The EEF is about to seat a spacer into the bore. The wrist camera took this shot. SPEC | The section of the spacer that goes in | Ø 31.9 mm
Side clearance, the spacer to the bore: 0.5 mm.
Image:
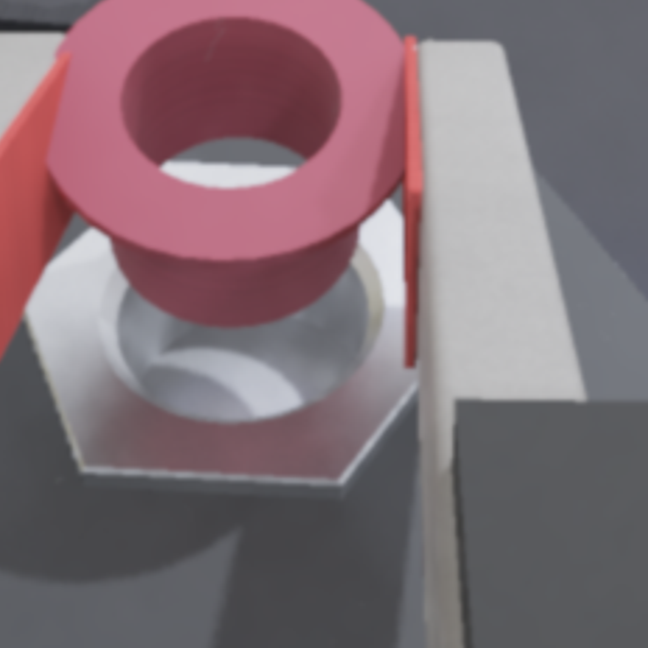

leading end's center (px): (236, 215)
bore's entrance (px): (243, 302)
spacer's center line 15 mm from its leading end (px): (233, 143)
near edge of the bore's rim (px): (251, 407)
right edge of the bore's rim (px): (368, 288)
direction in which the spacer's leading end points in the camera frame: [-0.08, 0.67, 0.74]
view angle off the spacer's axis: 34 deg
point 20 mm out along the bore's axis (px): (234, 191)
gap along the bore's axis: 1.18 cm
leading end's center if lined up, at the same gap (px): (238, 239)
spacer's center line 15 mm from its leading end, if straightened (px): (229, 127)
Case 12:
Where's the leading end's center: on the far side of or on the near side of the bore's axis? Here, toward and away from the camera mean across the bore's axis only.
far side
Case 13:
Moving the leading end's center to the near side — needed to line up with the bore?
yes
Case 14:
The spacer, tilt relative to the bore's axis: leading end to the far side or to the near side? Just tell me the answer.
far side
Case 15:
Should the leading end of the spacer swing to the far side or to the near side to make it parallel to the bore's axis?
near side
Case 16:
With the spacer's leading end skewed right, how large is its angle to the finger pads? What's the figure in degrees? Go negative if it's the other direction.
-3
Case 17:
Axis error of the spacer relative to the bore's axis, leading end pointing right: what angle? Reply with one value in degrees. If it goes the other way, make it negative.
-2
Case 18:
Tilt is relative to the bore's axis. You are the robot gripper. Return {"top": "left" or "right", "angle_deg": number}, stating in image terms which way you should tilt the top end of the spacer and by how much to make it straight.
{"top": "left", "angle_deg": 2}
